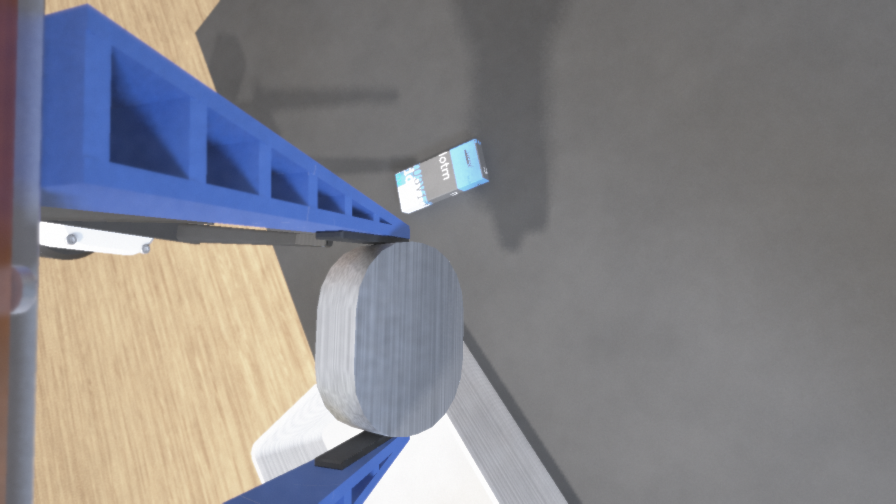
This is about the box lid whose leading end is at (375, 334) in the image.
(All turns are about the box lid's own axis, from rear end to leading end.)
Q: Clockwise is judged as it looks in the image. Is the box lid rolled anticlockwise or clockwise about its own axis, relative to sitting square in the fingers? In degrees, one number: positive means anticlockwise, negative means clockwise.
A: -4
